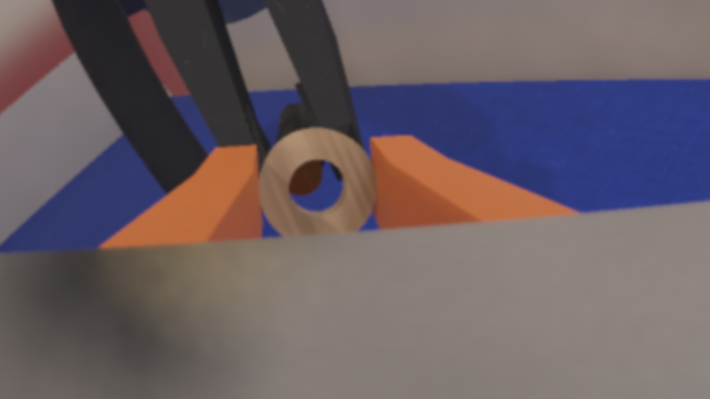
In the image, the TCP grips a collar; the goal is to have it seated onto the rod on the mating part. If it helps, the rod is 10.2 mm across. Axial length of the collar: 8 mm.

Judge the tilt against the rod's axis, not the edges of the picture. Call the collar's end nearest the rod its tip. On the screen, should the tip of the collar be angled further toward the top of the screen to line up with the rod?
Yes
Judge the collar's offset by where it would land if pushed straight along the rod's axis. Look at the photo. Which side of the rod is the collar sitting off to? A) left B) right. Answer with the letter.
B
